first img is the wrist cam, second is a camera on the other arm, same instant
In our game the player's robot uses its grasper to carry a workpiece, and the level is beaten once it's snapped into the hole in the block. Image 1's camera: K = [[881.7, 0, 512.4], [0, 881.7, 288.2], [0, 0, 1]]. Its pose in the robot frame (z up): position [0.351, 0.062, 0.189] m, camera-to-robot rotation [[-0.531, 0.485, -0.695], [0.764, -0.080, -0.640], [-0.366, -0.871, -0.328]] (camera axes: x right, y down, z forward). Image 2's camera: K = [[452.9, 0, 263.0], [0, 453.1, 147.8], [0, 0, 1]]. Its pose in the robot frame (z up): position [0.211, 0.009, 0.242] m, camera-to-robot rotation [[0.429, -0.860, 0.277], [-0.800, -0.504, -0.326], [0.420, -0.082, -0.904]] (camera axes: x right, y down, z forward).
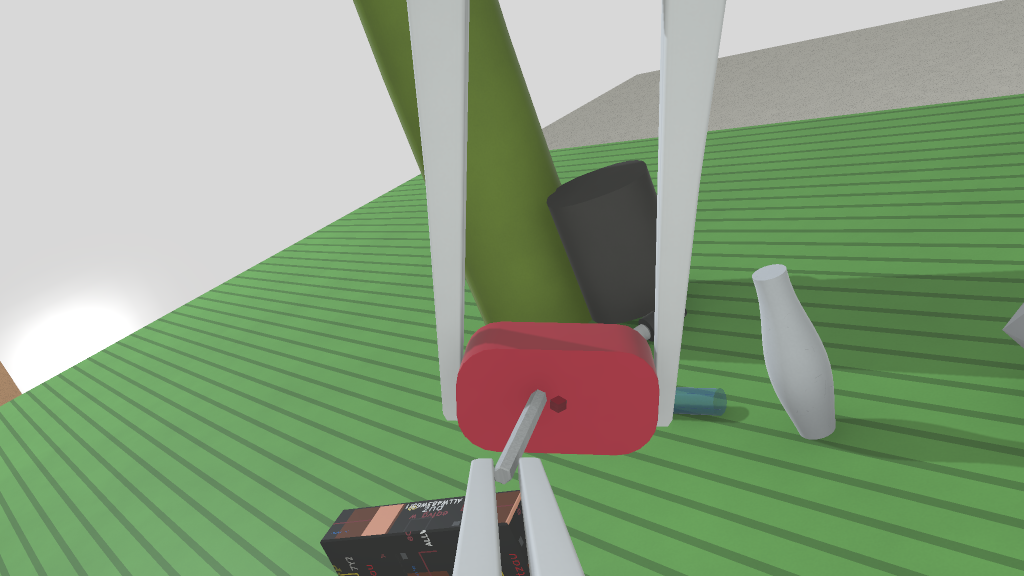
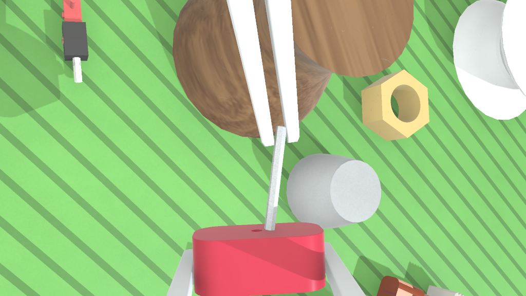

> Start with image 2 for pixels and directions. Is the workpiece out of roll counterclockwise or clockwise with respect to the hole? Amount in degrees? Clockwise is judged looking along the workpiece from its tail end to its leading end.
11° counterclockwise
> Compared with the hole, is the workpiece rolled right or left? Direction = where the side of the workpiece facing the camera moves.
Right
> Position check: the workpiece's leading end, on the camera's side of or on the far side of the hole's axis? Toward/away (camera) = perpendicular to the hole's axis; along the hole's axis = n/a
Camera's side
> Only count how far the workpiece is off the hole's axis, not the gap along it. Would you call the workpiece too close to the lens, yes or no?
Yes
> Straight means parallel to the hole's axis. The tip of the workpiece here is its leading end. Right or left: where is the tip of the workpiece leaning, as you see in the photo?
left
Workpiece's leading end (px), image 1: [539, 396]
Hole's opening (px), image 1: [558, 404]
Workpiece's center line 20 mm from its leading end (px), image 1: [519, 439]
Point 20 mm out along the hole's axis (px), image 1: [557, 448]
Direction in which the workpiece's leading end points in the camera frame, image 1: [0.22, -0.29, 0.93]
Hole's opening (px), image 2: [256, 230]
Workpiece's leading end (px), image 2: [269, 229]
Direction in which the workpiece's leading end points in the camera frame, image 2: [-0.12, 0.99, 0.00]
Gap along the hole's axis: 0.4 mm
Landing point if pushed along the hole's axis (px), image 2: [269, 231]
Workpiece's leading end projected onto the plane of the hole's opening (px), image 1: [539, 396]
